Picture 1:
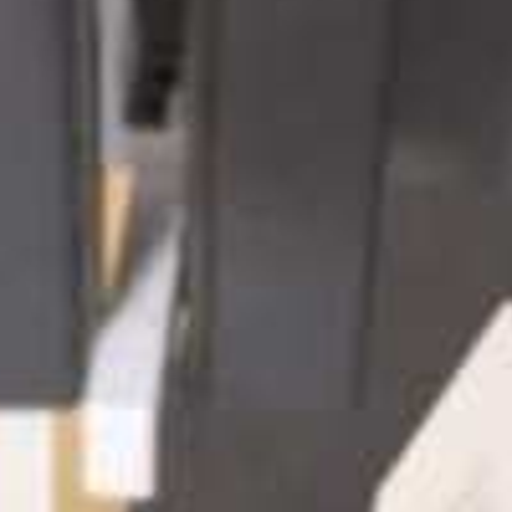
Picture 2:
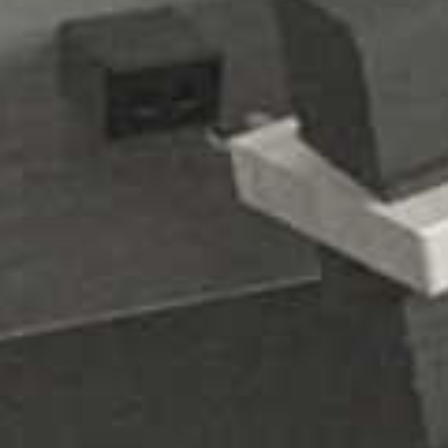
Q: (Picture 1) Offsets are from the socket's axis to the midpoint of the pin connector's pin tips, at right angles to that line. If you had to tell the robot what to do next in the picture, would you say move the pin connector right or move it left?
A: I'd say move it left.

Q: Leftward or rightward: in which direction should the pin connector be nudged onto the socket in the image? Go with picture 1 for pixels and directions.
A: Leftward

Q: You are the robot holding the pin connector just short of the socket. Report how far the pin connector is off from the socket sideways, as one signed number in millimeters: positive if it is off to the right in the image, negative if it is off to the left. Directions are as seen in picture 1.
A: +1.1 mm

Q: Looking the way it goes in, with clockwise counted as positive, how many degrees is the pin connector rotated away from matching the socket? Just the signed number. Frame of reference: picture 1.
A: -11

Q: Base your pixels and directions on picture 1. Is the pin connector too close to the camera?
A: Yes.

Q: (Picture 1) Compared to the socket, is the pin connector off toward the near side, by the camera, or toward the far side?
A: Toward the near side, 1.9 mm.

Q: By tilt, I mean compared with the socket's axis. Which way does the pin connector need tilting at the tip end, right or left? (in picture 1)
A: Left

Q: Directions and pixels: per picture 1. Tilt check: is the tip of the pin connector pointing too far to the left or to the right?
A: right

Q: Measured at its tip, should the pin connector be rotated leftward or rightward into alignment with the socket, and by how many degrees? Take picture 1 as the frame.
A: Leftward, 9°

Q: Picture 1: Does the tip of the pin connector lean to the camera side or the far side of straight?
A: It leans to the far side, by 3°.

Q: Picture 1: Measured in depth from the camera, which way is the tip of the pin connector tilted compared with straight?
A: Away from the camera
